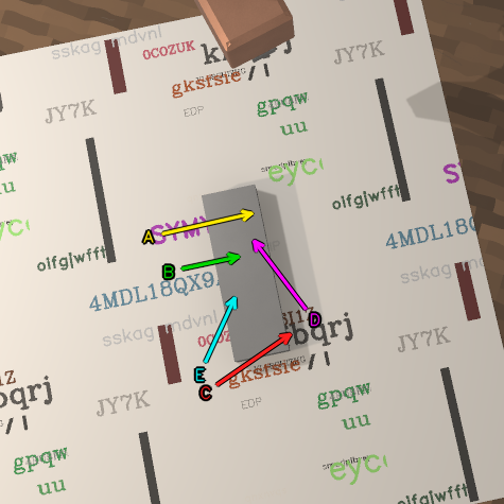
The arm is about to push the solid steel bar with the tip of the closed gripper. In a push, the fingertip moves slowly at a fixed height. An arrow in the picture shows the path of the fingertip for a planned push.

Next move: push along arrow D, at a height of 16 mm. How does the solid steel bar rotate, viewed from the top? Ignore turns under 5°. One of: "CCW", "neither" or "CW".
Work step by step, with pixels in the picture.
The push goes from (305, 308) to (254, 241).
In the picture, it goes mostly up.
The center of mass is at (245, 273).
The push's line passes right of the center of mass.
Pushing up, right of the center of mass, turns it counterclockwise.
Answer: CCW
